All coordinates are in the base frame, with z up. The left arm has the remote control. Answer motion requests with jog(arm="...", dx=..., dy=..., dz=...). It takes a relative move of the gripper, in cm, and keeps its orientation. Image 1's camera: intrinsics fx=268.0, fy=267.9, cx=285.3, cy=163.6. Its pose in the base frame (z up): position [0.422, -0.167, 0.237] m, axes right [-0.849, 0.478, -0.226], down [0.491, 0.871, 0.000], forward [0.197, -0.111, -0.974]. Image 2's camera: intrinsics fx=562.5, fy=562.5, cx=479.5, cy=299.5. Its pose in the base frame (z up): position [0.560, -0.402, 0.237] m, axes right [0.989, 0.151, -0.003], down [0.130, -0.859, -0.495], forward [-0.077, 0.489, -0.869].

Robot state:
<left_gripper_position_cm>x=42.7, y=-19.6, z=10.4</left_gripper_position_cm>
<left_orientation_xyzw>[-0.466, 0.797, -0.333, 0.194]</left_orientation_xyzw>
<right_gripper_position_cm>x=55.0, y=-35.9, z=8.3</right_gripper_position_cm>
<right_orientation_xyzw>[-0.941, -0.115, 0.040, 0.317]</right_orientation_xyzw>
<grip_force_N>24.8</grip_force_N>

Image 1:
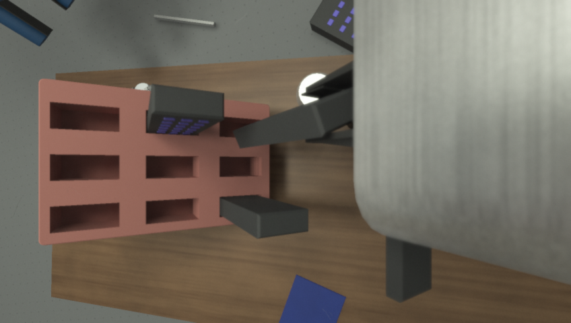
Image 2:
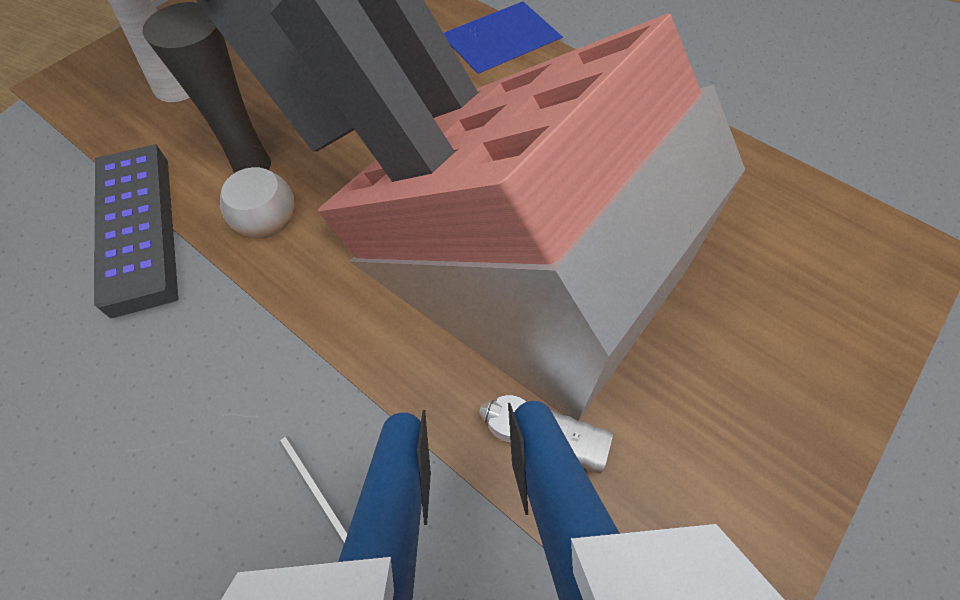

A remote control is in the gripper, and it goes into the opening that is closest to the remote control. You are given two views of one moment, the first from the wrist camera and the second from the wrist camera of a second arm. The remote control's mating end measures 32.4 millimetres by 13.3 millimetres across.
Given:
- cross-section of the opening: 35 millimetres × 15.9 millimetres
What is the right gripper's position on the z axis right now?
8.3 cm
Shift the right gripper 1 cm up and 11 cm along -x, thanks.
jog(arm="right", dx=-11.0, dy=0.0, dz=1.0)
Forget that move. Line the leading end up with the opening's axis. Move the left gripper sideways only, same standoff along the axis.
jog(arm="left", dx=0.0, dy=-0.6, dz=0.2)
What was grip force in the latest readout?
24.8 N
